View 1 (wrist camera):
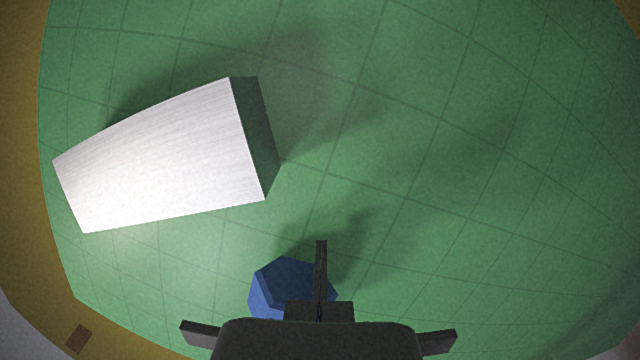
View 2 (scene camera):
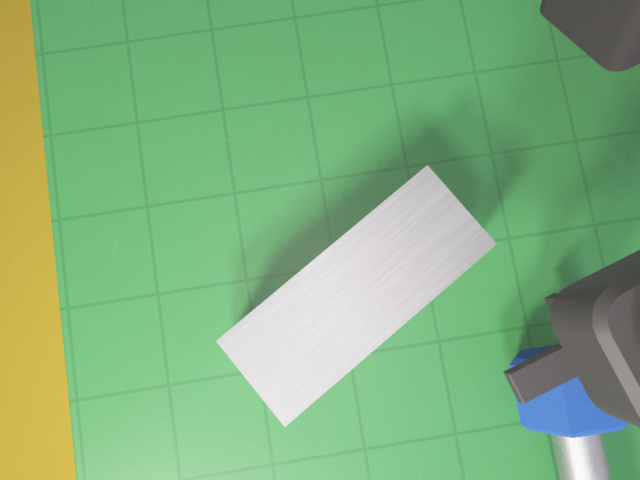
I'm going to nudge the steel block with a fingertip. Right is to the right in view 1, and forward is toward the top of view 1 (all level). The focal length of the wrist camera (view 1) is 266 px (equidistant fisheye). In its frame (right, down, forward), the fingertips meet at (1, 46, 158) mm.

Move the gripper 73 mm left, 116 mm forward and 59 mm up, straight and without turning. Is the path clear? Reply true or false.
false

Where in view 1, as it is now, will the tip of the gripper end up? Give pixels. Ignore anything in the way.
(100, 61)

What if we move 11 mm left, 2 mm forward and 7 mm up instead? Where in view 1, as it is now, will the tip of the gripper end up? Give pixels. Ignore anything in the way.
(302, 258)

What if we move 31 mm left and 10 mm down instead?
(273, 244)
